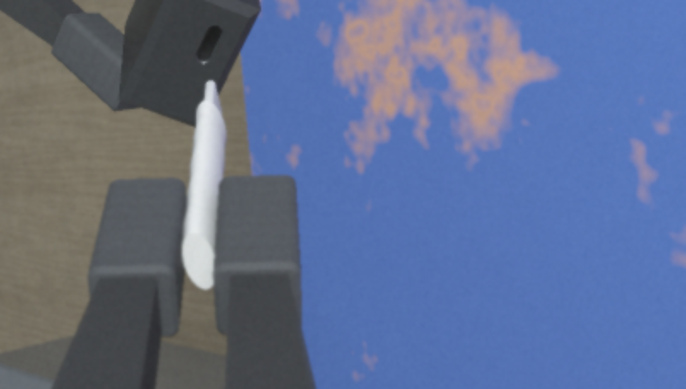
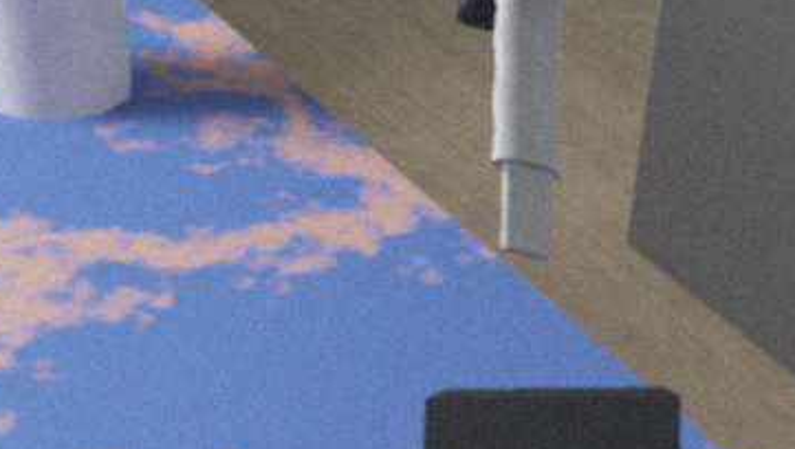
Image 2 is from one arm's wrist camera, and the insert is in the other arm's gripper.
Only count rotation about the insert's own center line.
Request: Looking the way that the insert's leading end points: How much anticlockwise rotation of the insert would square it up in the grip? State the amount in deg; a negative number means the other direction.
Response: -9
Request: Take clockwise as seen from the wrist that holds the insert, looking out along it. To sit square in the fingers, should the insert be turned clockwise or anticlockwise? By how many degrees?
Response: Clockwise, 9°
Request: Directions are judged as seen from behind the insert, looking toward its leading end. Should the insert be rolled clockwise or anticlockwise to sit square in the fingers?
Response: Clockwise
